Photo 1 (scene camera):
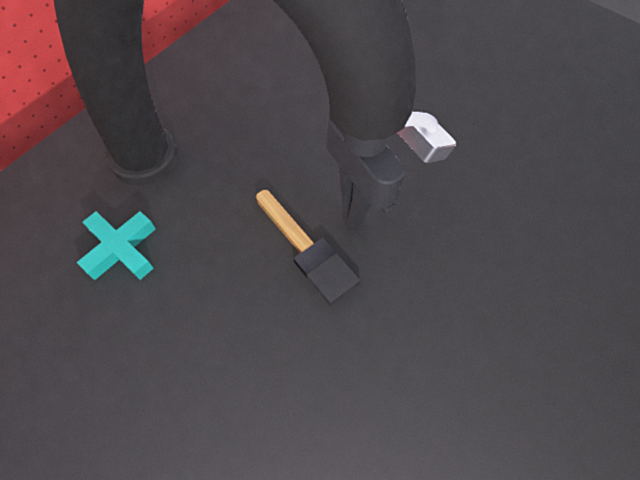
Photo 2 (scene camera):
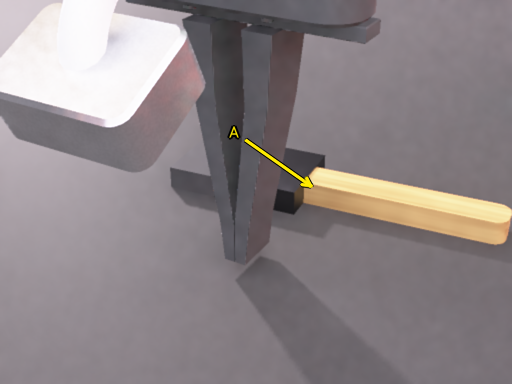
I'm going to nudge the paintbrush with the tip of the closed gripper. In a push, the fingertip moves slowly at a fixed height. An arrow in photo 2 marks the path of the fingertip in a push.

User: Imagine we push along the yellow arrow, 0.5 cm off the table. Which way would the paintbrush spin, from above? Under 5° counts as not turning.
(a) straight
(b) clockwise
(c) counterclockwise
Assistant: c
